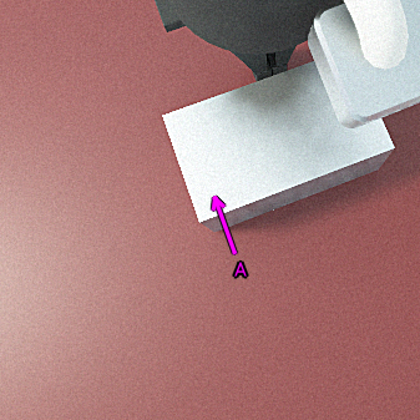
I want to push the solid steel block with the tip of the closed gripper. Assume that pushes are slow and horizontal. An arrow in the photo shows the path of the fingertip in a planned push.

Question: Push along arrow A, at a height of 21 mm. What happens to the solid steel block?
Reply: It slides, and turns clockwise by about 20° (seen from above).
